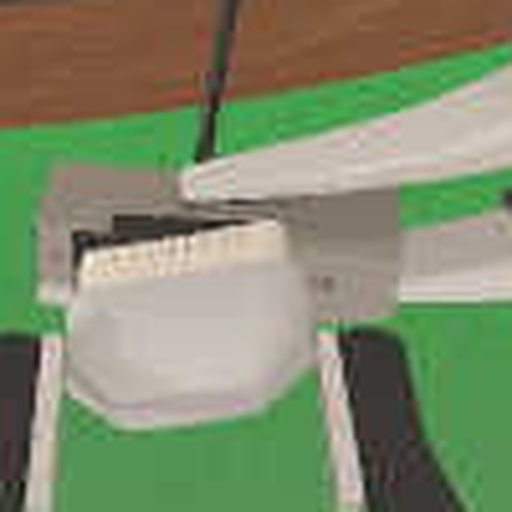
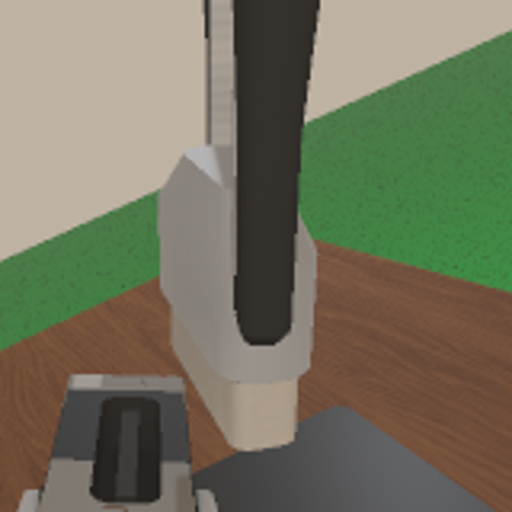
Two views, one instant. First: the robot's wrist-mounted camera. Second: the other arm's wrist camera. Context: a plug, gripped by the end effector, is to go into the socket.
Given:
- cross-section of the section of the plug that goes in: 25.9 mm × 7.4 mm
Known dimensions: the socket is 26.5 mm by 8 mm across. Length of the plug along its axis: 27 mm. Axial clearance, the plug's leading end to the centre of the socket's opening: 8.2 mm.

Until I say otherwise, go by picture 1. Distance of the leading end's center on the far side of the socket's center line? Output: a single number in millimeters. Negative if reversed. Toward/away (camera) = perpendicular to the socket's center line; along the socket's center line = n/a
-11.6
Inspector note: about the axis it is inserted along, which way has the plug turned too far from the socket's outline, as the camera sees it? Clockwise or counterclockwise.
counterclockwise
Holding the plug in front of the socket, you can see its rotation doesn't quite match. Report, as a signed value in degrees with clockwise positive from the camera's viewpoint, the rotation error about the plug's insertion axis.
-14 degrees
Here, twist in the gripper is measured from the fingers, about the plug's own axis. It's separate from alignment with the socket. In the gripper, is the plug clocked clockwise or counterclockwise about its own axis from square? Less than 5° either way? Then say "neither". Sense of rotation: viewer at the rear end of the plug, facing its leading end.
counterclockwise
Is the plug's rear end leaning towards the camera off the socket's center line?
no
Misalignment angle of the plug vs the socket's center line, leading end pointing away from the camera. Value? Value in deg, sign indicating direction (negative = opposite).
-3
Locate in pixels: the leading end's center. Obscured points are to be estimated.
[185, 254]
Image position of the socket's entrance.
[185, 275]
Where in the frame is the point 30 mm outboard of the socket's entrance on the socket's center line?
[162, 428]
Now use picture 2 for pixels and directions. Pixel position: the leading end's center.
[227, 387]
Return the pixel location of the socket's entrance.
[128, 443]
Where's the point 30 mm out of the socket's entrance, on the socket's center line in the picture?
[132, 203]
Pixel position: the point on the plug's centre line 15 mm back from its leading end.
[228, 271]
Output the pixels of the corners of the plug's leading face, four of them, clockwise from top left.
[168, 342], [221, 334], [301, 443], [234, 455]
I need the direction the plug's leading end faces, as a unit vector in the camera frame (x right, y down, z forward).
[0.05, 0.89, 0.45]
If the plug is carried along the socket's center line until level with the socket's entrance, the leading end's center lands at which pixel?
[223, 448]
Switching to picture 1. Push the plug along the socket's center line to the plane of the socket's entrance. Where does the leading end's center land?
[190, 216]
